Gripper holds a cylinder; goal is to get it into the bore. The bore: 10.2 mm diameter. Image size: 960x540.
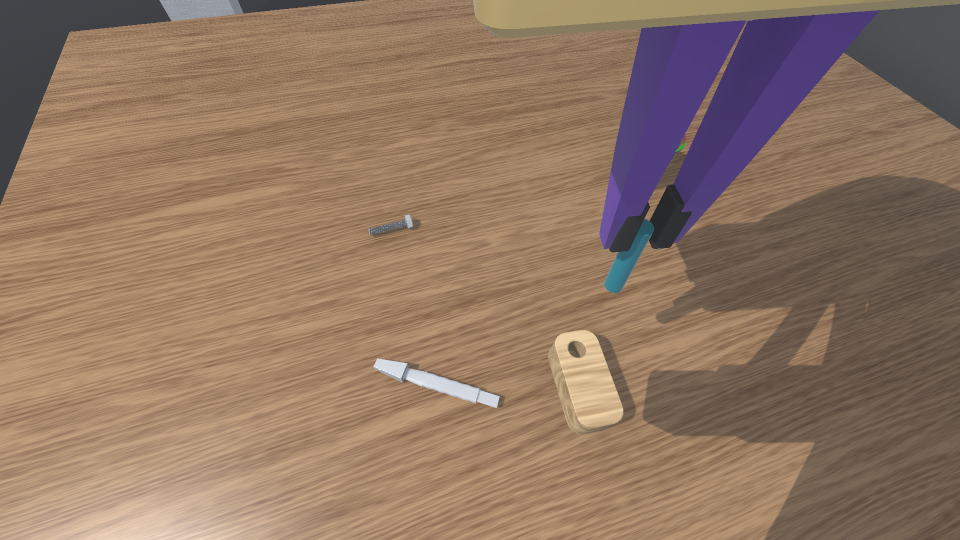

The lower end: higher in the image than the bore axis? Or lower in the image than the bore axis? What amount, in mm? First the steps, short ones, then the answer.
Lower end at [613, 284], bore at [577, 348]
Gap along the axis ≈ 63.7 mm
Pushed straight in, it lands at [576, 338]
Its miss has a component of 9.9 px up in the image
Scale that way ≈ 1.63 px/mm
Offset = 9.9 / 1.63 = 6.1 mm
Final answer: Higher, 6.1 mm
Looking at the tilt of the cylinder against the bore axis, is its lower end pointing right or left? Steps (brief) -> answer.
Lower end at [613, 284]
30 mm back along its center line: [633, 244]
If it were straight, that would be at [640, 245]
The difference has a component of 6.1 px left
At about 2.57 px/mm, that's 6.1 / 2.57 = 2.4 mm
Its upper end leans asin(2.4 / 30) = 5° that way, so its lower end points right
Final answer: Right
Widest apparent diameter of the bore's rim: 18 px
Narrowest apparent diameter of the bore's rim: 16 px
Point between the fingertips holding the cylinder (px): [636, 240]
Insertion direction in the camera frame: [-0.04, 0.53, 0.85]
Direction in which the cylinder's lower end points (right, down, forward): [0.04, 0.55, 0.83]
